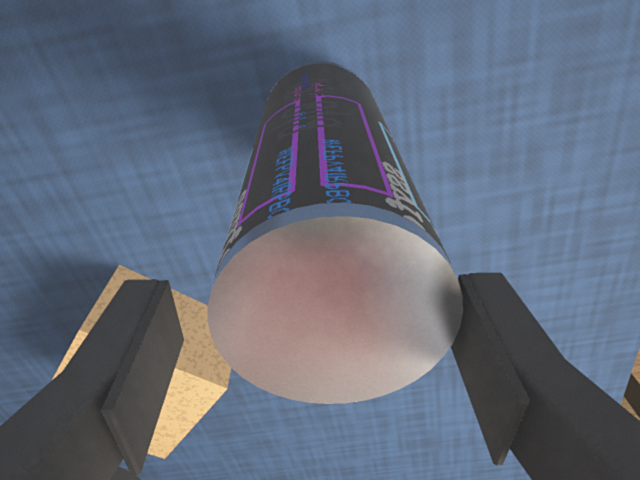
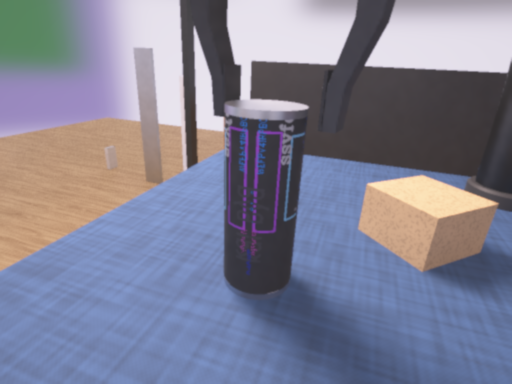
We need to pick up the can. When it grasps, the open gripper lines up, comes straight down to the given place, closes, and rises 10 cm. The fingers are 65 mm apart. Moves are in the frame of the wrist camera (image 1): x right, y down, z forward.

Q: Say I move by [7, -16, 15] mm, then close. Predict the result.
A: It's held firmly, and lifts cleanly.

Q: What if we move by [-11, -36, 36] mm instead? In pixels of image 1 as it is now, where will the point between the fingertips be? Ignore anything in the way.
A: [280, 178]

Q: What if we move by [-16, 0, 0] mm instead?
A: [249, 307]

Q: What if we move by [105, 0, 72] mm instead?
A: [575, 279]

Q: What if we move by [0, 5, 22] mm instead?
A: [315, 313]
